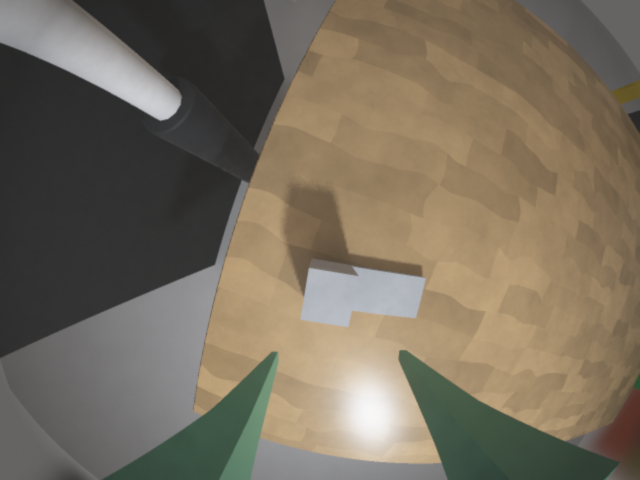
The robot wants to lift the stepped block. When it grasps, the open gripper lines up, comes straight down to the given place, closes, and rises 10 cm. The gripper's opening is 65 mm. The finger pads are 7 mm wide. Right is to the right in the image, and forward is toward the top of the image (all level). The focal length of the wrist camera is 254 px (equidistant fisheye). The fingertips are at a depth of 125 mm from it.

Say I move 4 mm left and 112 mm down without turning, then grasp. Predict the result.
The fingers miss it, and close on air.
